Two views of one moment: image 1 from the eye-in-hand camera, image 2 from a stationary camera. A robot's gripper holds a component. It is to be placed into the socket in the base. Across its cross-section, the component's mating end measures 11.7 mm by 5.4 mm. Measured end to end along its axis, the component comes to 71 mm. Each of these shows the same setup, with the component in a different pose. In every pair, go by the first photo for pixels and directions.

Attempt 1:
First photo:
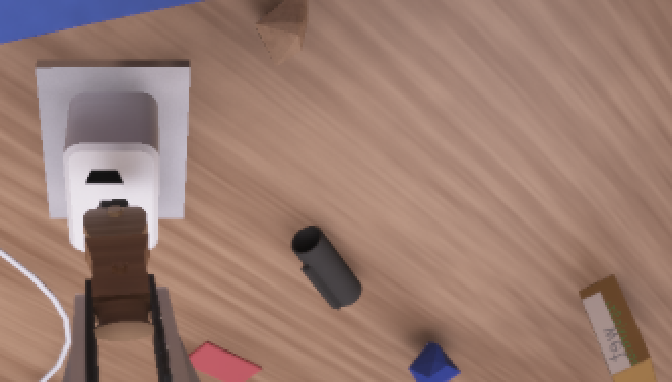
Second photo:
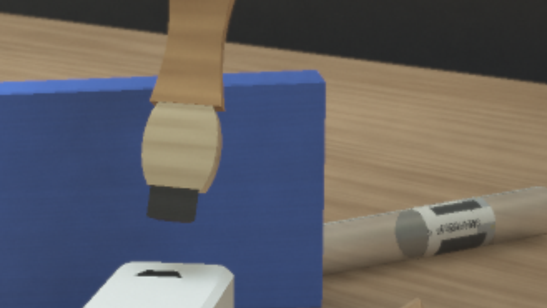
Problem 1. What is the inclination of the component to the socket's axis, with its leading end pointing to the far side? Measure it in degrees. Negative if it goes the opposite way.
21
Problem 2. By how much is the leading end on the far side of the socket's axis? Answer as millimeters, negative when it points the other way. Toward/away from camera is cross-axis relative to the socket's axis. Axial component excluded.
0.1

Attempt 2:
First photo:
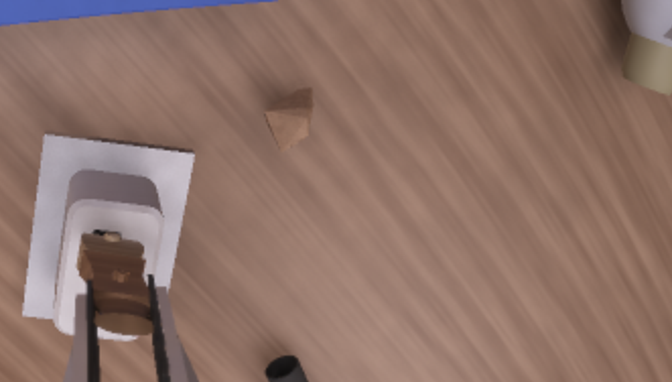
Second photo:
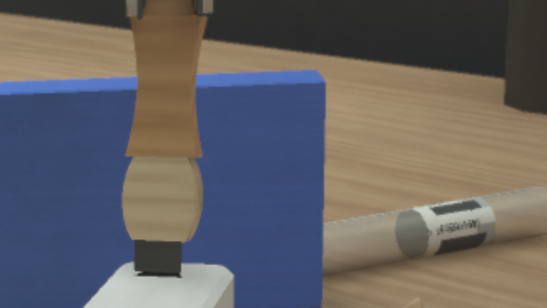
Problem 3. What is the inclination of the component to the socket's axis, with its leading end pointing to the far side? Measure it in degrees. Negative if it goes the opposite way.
9
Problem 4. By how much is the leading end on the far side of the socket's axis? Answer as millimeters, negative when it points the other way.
-0.1

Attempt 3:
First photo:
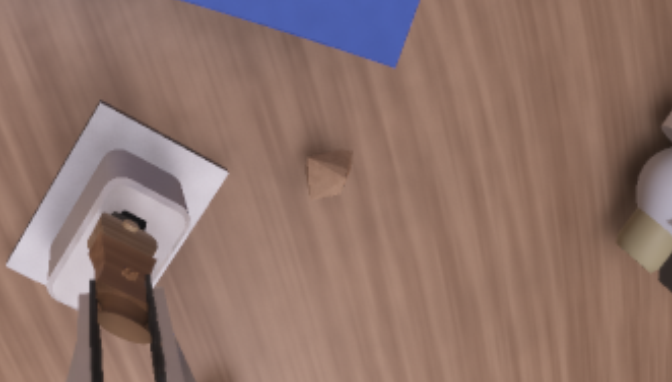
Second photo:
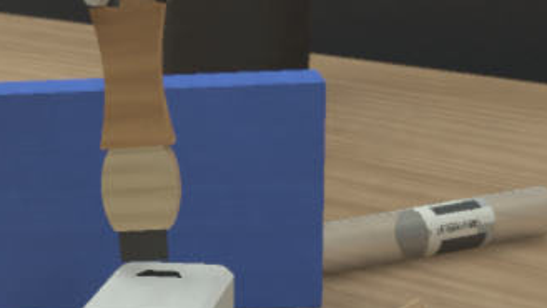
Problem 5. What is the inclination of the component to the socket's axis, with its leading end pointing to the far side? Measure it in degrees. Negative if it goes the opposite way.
6
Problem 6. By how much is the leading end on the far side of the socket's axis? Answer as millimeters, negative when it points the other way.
-1.7

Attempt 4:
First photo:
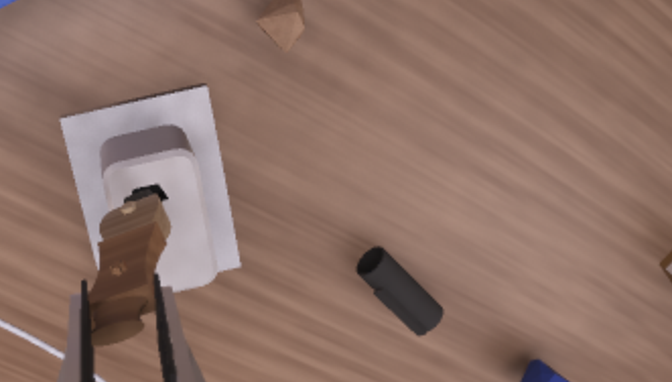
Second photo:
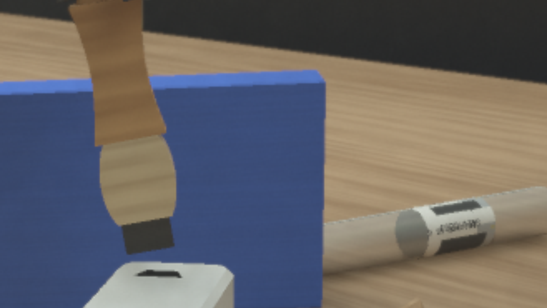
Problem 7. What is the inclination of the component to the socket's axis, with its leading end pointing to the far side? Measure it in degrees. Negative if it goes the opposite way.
-1
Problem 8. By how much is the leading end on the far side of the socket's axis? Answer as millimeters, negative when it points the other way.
-1.2

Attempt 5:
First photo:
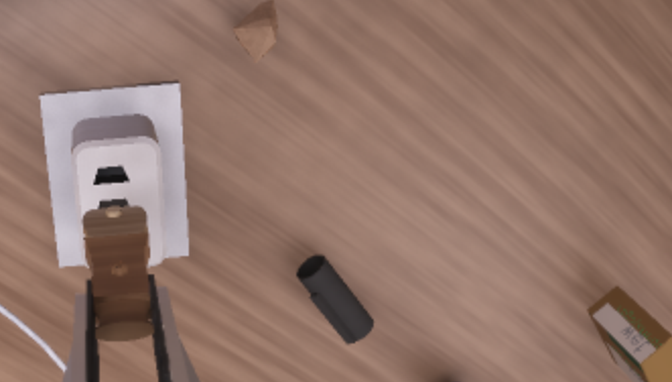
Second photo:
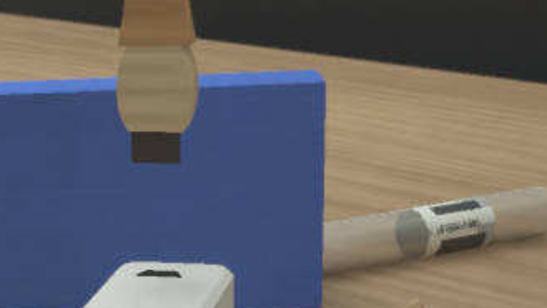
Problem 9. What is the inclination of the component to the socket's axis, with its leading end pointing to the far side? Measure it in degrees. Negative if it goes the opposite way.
0
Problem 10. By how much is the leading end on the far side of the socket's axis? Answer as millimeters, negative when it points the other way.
0.0

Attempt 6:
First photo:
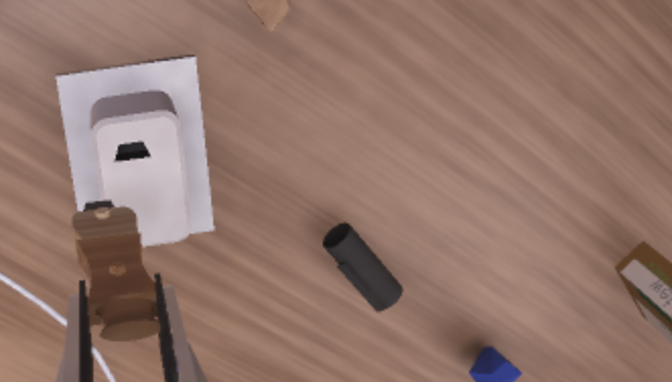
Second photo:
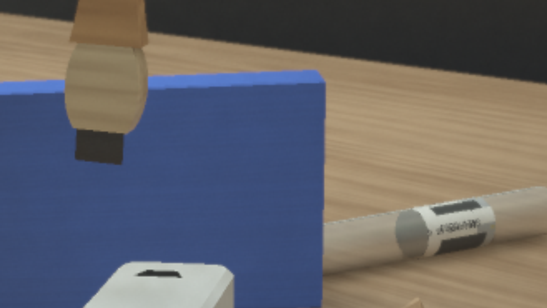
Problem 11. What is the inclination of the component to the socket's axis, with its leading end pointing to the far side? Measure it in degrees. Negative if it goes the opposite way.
0
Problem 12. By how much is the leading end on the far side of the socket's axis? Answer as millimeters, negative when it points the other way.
6.9
